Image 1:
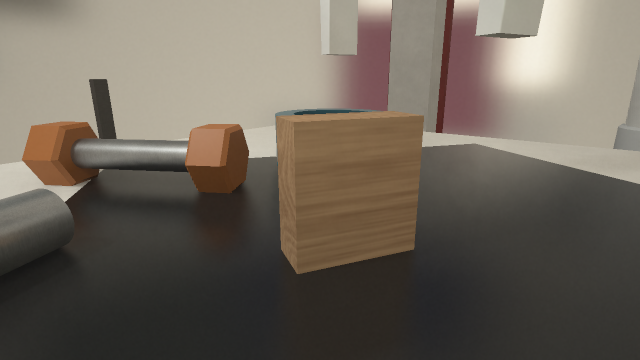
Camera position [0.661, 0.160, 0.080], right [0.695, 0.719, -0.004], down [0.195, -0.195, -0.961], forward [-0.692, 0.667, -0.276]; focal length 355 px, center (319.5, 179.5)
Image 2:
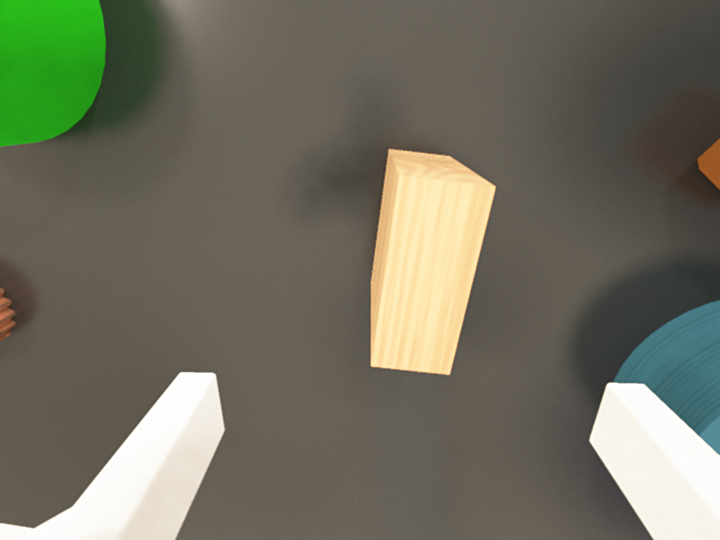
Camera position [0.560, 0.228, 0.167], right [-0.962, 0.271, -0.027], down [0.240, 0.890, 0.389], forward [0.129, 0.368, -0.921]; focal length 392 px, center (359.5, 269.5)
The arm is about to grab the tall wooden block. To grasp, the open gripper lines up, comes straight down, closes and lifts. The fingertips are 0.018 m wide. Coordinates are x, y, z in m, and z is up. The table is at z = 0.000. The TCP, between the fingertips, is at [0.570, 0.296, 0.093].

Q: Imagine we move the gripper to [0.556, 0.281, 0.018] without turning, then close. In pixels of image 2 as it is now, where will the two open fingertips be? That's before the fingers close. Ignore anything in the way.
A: [302, 238] and [531, 242]

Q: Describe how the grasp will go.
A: It's held firmly, and lifts cleanly.

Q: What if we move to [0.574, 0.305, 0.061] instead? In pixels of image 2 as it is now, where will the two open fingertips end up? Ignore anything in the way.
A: [253, 360] and [533, 367]
